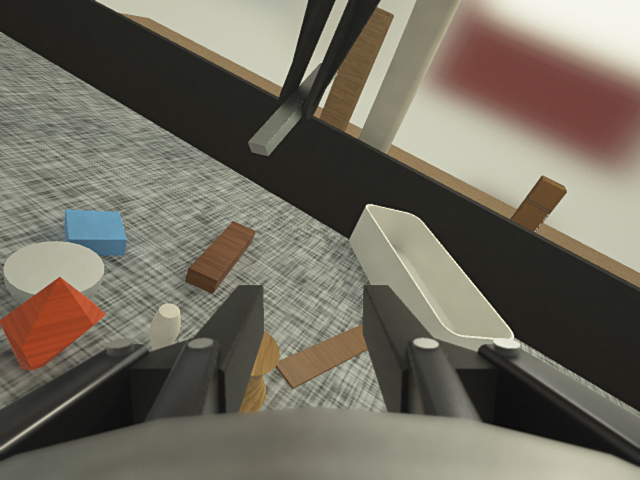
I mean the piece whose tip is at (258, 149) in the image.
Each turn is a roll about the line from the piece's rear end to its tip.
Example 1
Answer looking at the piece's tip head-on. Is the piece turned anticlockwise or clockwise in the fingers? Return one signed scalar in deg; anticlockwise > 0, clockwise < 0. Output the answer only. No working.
+21

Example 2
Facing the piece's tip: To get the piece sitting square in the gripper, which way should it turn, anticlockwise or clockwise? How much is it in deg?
21 deg clockwise
